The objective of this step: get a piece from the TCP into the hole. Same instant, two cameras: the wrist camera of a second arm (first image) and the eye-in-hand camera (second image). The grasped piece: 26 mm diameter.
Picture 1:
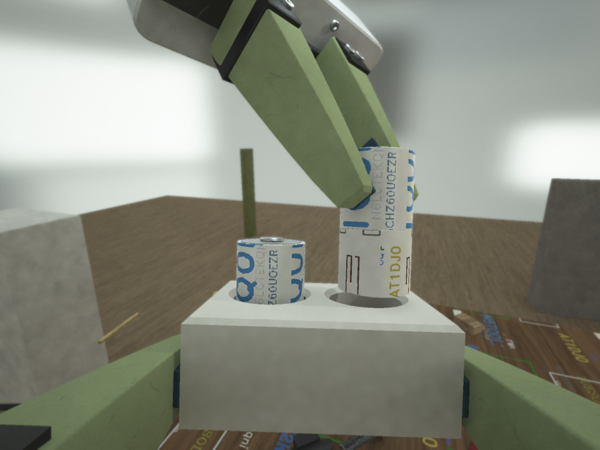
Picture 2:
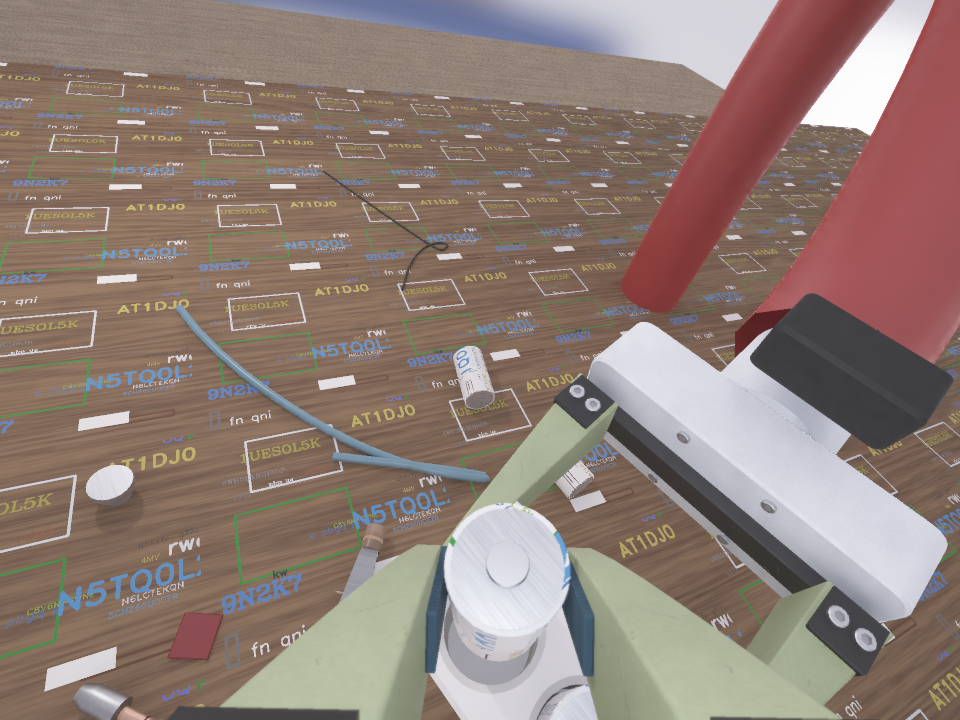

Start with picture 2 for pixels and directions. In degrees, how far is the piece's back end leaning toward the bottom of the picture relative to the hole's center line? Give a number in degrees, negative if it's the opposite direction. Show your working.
Tip at (498, 608)
50 mm back along its center line: (507, 564)
If it were straight, that would be at (507, 564)
The difference has a component of 0.0 px toward the top of the picture
At about 5.17 px/mm, that's 0.0 / 5.17 = 0.0 mm
Its back end leans asin(0.0 / 50) = 0° that way
So: 0
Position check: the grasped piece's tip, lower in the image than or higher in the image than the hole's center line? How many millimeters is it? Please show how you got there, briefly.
Tip at (498, 608), hole at (491, 627)
Gap along the axis ≈ 3.6 mm
Pushed straight in, it lands at (497, 610)
Its miss has a component of 16.6 px toward the top of the picture
Scale that way ≈ 3.87 px/mm
Offset = 16.6 / 3.87 = 4.3 mm
So: Higher, 4.3 mm
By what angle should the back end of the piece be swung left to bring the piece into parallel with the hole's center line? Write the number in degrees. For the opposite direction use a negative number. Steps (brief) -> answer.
Tip at (498, 608)
50 mm back along its center line: (507, 564)
If it were straight, that would be at (507, 564)
The difference has a component of 0.0 px left
At about 4.87 px/mm, that's 0.0 / 4.87 = 0.0 mm
Its back end leans asin(0.0 / 50) = 0° that way
So: 0
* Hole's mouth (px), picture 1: (365, 295)
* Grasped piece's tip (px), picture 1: (372, 288)
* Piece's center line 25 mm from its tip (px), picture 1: (375, 221)
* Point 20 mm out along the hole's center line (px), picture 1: (366, 243)
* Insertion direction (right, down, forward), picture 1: [-0.03, 1.00, 0.02]
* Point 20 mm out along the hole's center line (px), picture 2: (493, 615)
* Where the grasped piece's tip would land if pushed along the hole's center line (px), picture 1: (372, 298)
